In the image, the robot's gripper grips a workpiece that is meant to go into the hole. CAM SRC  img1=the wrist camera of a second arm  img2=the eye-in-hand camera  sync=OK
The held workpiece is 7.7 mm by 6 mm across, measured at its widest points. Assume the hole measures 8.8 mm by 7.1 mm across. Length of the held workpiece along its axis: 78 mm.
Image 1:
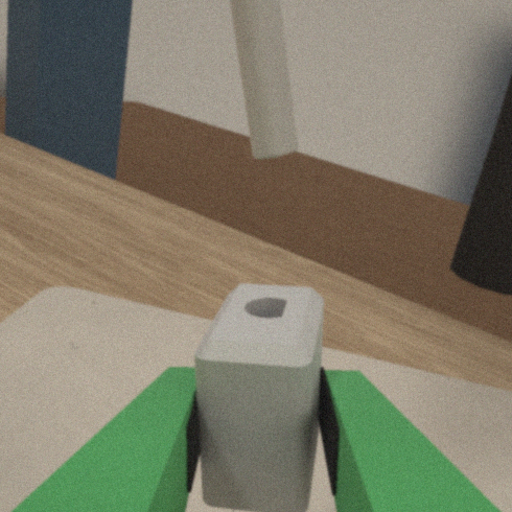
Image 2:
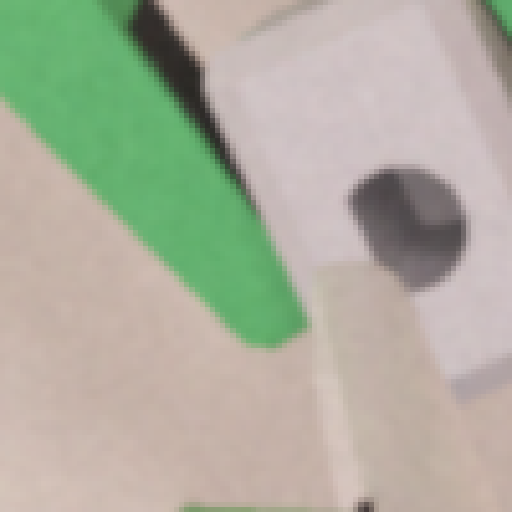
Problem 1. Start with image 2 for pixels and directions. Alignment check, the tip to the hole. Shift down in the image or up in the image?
Up
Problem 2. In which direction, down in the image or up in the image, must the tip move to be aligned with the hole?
Up
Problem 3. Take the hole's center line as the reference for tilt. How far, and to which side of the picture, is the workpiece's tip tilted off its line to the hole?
9° to the left
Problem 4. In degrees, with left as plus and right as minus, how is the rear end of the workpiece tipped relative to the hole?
-9°
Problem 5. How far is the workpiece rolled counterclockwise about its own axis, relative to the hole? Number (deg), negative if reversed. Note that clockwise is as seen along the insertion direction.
-24
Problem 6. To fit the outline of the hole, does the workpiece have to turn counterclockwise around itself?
Yes
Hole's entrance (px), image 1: [269, 307]
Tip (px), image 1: [276, 154]
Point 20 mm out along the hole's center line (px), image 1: [268, 194]
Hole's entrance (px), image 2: [403, 229]
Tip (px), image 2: [351, 323]
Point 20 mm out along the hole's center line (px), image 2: [375, 285]
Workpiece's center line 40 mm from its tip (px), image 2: [397, 487]
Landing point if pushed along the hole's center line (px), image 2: [391, 245]
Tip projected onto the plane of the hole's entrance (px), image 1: [276, 306]
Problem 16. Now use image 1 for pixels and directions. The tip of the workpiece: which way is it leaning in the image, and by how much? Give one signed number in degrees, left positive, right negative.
-8°
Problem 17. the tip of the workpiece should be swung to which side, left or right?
left
